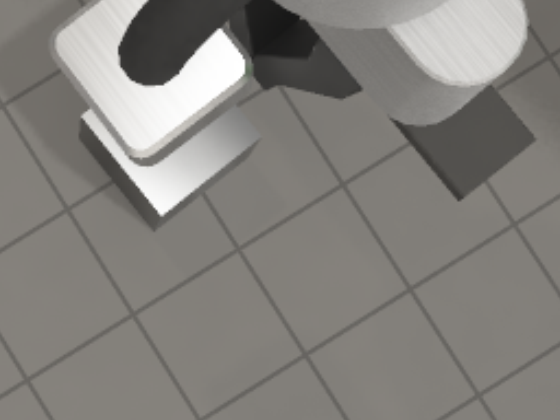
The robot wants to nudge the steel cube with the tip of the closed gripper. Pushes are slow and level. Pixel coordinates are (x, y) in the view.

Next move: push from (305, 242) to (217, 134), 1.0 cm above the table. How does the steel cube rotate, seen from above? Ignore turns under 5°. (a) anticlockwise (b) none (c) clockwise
a
